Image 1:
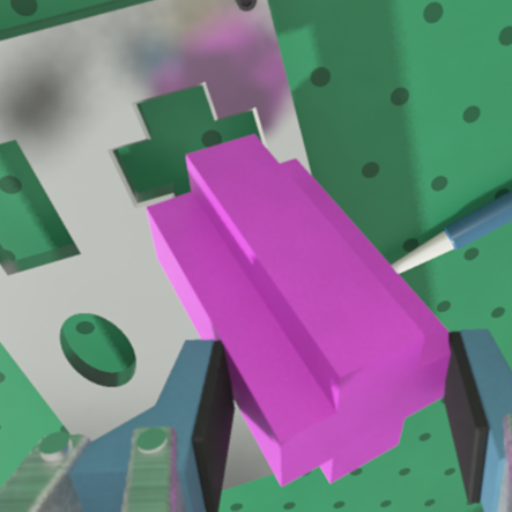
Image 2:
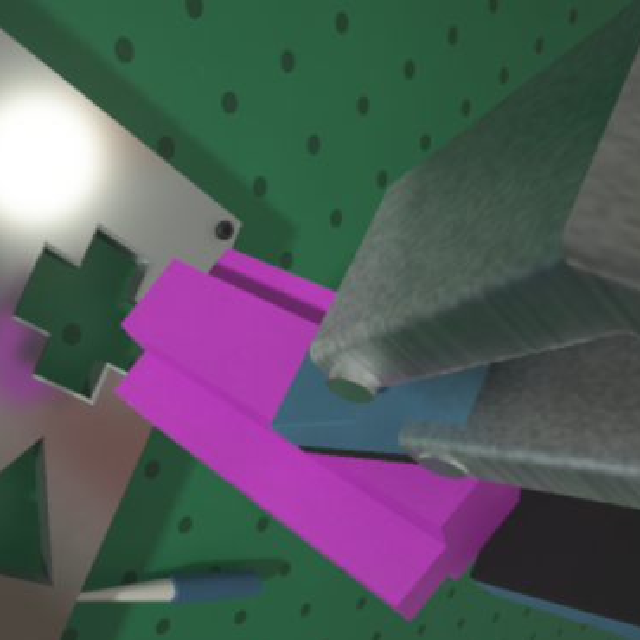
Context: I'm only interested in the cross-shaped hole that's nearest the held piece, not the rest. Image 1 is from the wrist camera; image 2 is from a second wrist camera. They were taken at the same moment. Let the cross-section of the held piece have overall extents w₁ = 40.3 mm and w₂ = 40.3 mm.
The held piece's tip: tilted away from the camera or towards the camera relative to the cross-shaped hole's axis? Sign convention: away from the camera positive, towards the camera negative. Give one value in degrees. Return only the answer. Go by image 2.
-12
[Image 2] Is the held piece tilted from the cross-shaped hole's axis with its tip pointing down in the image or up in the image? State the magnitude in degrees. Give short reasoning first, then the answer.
Tip at [186, 339]
50 mm back along its center line: [380, 453]
If it were straight, that would be at [380, 371]
The difference has a component of 84.9 px down in the image
At about 5.96 px/mm, that's 84.9 / 5.96 = 14.2 mm
Its back end leans asin(14.2 / 50) = 16° that way, so its tip points up in the image
=> 16° up
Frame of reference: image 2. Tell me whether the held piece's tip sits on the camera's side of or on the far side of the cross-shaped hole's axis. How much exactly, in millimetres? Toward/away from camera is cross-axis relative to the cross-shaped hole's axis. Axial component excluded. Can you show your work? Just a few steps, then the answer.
Image 2: tip at [186, 339], cross-shaped hole at [95, 317]
Image 1: tip at [227, 207], cross-shaped hole at [193, 159]
Let g be the gap along the axis, d the offset away from image 2's camera, and s the offset downward in image 2
s ≈ 1.9 mm
In image 2 it looks 21.5 mm out along the axis: 0.5 g + 0.87 d - 0.01 s = 21.5
In image 1 it looks 12.8 mm out along the axis: 0.47 g - 0.45 d + 0.76 s = 12.8
Solving: g = 30.9 mm, d = 7.0 mm
=> 7.0 mm to the far side
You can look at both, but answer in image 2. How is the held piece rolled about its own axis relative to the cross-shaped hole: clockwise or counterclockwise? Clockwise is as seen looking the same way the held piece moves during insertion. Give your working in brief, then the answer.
Across its tip, its midline runs from [132, 406] to [240, 270]
Matched to the cross-shaped hole, that would run from [140, 411] to [234, 262]
So it's rolled about 10° clockwise
=> clockwise
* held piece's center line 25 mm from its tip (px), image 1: [271, 270]
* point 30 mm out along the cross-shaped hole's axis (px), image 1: [199, 214]
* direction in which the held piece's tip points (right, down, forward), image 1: [-0.52, -0.61, 0.60]
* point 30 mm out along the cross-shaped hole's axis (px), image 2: [160, 326]
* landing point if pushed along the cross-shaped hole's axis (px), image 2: [116, 327]
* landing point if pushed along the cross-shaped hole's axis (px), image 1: [217, 151]
